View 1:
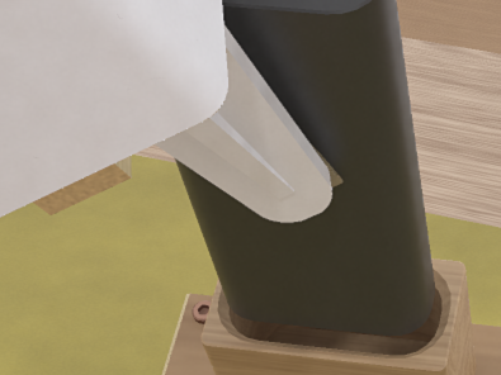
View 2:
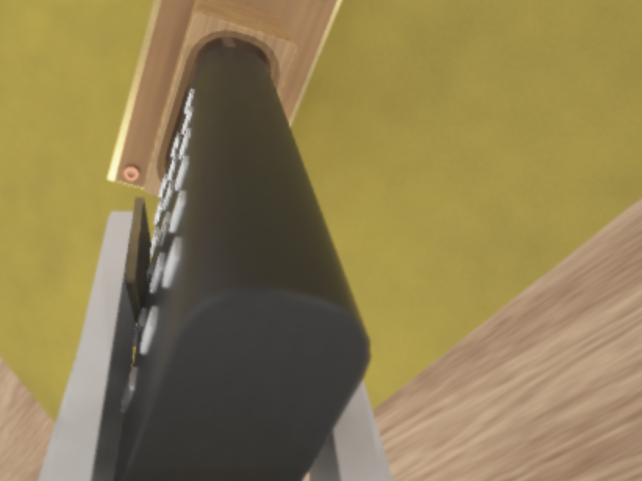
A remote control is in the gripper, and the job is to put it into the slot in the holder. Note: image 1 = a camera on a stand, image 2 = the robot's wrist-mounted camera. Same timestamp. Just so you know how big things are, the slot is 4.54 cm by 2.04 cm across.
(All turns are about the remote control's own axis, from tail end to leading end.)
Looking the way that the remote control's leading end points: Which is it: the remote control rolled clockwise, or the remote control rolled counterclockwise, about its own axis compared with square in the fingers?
Clockwise
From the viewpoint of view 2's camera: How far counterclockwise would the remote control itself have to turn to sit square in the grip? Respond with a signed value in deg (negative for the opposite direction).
+18
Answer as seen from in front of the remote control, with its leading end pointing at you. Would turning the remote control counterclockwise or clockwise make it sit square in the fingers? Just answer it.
Clockwise
